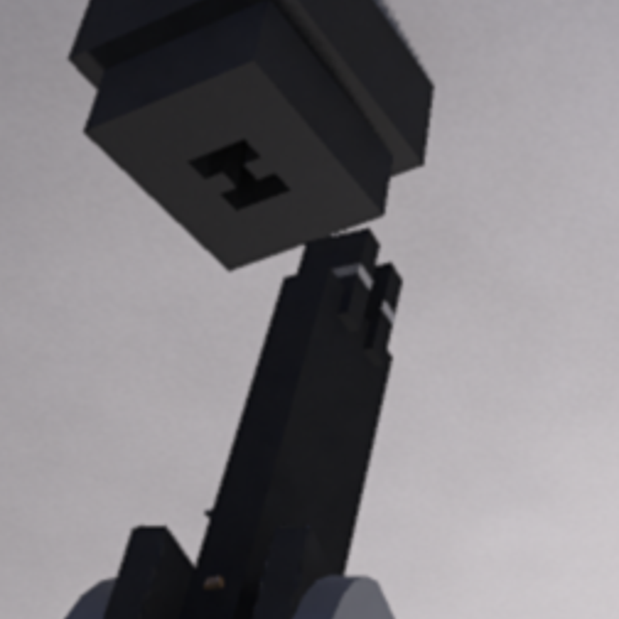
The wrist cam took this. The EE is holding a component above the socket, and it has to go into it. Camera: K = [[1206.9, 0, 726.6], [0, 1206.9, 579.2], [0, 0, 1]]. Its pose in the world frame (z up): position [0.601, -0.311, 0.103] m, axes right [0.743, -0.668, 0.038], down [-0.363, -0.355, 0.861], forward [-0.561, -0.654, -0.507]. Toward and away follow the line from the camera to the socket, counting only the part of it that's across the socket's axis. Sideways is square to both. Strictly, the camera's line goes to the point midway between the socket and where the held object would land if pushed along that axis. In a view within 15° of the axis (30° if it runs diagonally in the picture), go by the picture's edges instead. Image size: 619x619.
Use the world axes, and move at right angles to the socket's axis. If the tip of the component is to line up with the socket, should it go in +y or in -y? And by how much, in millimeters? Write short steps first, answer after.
Move right ≈ -10.1 mm, along [0.40, -0.92, 0.00]
Move away from the camera ≈ 4.4 mm, along [-0.92, -0.40, 0.00]
y: -10.1 × -0.92 + 4.4 × -0.4 = 7.5 mm
=> 7.5 mm +y
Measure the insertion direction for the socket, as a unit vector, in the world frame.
[0.00, 0.00, -1.00]
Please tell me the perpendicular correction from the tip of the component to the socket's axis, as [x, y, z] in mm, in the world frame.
[-8.0, 7.5, 0.0]
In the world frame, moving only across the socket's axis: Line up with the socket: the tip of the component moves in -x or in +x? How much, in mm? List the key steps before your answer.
Move right ≈ -10.1 mm, along [0.40, -0.92, 0.00]
Move away from the camera ≈ 4.4 mm, along [-0.92, -0.40, 0.00]
x: -10.1 × 0.4 + 4.4 × -0.92 = -8.1 mm
=> 8.1 mm -x
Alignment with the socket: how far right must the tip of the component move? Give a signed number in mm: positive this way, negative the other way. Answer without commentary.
-10.1
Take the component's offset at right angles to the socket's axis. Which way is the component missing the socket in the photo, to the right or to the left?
It's missing it to the right.
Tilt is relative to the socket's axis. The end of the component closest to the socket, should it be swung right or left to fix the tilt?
It should be swung left.
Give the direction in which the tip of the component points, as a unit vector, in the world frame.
[-0.01, -0.08, -1.00]
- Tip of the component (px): (355,259)
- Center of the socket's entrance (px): (240,176)
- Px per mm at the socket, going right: 12.9
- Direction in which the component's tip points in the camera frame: [0.01, -0.83, 0.56]
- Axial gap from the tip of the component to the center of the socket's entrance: 10.0 mm
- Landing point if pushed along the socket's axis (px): (369,175)
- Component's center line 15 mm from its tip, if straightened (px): (332,403)
